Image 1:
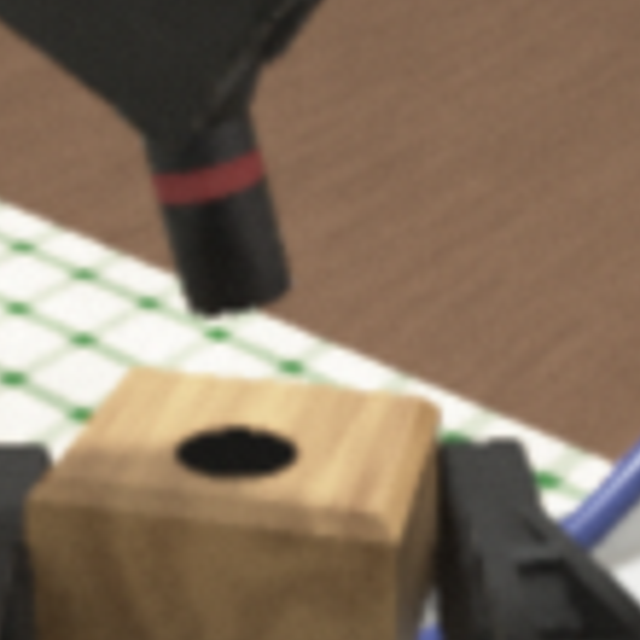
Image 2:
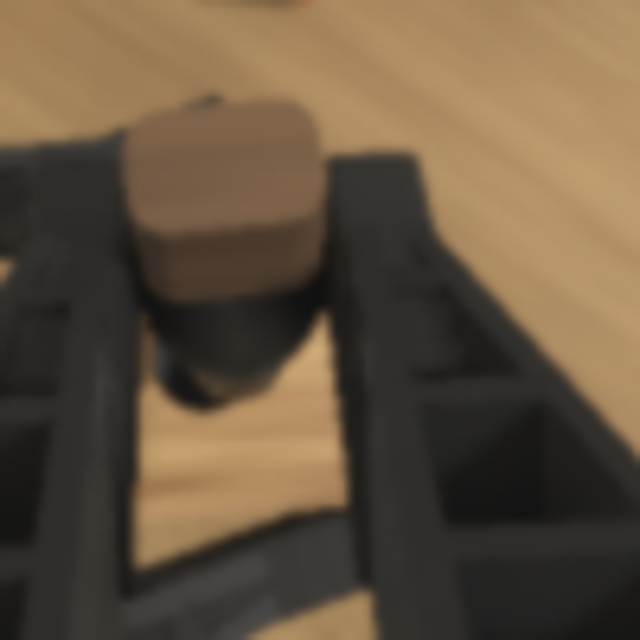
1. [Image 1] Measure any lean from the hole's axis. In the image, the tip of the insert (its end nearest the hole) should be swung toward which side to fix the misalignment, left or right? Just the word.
left
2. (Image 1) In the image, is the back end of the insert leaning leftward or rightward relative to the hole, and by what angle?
Leftward, 13.9°
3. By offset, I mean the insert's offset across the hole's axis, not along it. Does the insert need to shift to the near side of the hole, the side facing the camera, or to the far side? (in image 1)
near
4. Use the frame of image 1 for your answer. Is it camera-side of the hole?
No.
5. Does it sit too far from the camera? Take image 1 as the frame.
Yes.
